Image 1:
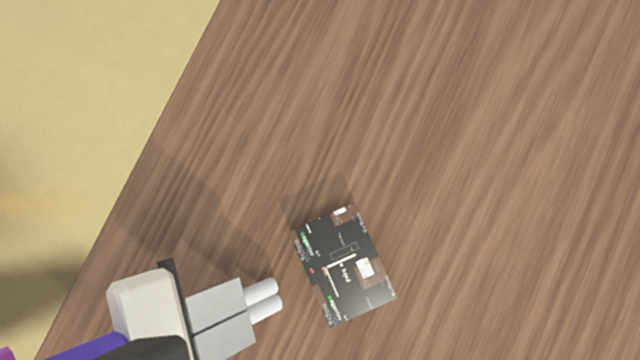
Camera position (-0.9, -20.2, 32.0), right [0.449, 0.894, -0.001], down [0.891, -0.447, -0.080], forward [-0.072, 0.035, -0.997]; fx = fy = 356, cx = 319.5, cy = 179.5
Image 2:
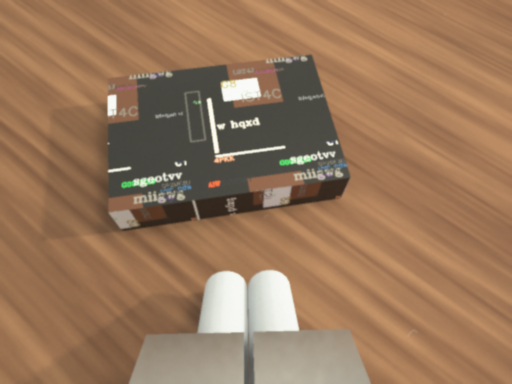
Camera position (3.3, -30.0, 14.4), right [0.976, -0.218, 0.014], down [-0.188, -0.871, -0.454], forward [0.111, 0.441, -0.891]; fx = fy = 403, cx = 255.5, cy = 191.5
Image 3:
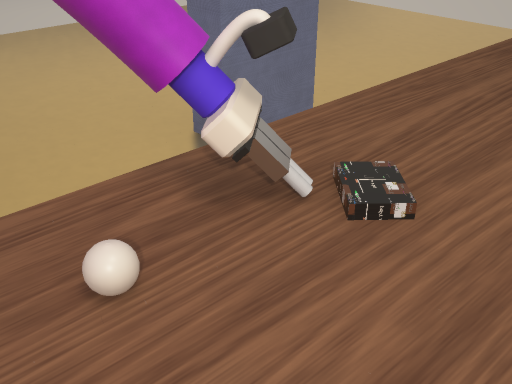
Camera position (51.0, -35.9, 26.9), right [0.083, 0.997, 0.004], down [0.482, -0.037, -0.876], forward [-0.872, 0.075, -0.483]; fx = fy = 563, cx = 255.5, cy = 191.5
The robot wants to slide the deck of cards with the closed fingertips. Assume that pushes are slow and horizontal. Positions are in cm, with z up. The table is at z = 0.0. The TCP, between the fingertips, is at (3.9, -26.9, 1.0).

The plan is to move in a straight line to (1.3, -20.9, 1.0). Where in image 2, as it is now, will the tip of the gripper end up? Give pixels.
(150, 153)

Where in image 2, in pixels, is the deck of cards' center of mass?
(222, 137)

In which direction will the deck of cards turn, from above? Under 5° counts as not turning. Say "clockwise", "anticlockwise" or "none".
clockwise
